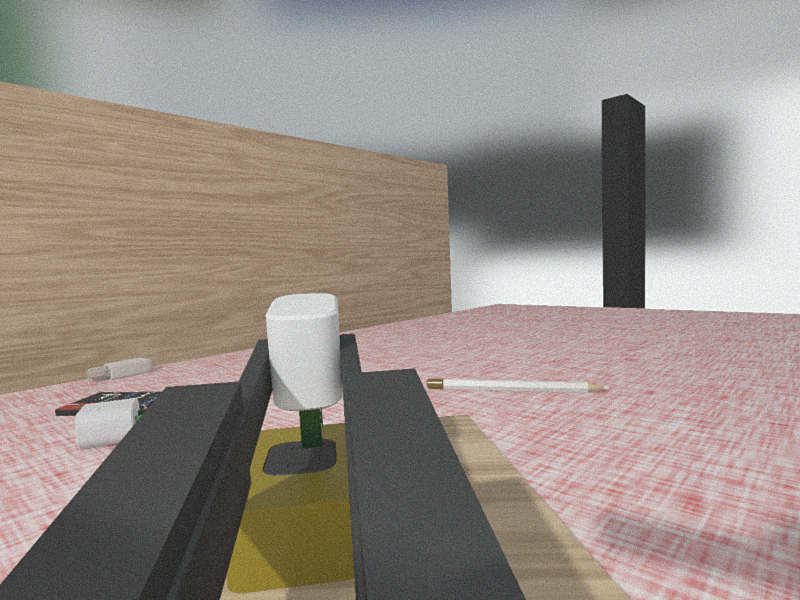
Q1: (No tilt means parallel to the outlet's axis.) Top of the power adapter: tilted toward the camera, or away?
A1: Toward
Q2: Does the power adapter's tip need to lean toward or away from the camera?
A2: It needs to lean toward the camera.
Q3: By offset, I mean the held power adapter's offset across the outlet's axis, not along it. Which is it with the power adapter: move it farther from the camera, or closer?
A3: Move it closer to the camera, 6 mm.
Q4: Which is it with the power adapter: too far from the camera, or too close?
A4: Too far from the camera, 6 mm.
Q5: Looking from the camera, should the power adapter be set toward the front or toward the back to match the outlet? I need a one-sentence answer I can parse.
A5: It should be set toward the front.
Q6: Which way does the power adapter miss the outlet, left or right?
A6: right
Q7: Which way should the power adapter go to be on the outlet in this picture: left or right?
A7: left
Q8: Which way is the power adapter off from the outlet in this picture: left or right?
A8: right
